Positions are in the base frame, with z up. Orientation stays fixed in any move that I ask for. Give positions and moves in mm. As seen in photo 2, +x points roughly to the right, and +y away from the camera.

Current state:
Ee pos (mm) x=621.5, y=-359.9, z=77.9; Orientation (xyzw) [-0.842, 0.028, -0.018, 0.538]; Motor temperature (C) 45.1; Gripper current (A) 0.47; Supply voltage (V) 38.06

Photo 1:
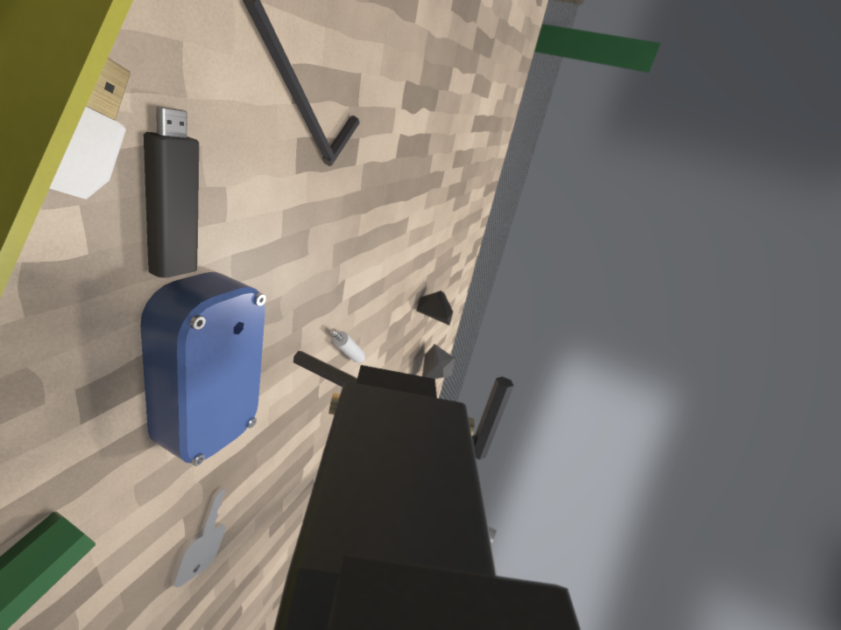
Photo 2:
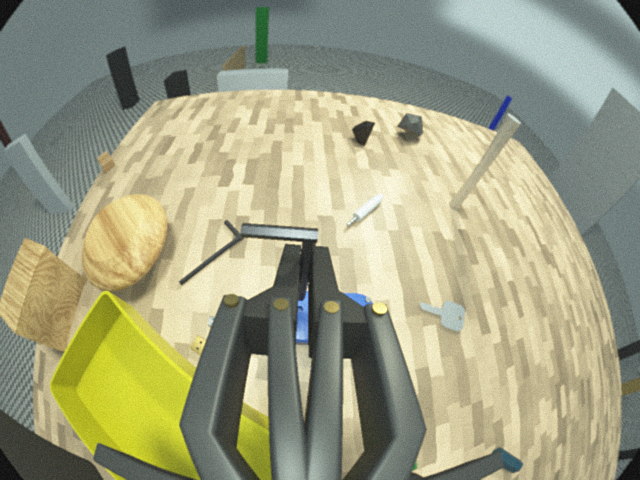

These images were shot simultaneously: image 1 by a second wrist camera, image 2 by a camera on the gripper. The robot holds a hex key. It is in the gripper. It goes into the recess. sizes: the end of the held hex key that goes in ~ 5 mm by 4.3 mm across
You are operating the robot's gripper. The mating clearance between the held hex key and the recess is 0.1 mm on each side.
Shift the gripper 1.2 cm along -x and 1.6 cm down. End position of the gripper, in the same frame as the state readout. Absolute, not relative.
x=609.5, y=-359.9, z=61.9
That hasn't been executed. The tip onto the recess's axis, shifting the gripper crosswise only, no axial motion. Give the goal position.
x=621.6, y=-359.9, z=77.9
